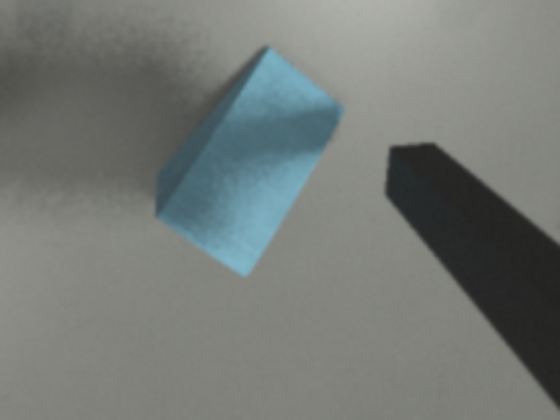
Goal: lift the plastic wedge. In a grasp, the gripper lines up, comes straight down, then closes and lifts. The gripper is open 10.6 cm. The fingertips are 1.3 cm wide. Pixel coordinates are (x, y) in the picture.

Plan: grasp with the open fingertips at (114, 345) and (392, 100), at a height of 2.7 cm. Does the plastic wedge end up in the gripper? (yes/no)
no
